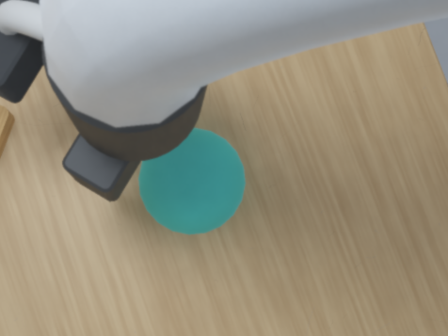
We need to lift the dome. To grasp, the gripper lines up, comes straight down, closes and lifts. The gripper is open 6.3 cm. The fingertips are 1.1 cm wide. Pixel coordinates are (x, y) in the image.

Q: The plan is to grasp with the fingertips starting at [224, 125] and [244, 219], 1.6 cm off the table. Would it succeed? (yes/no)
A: no
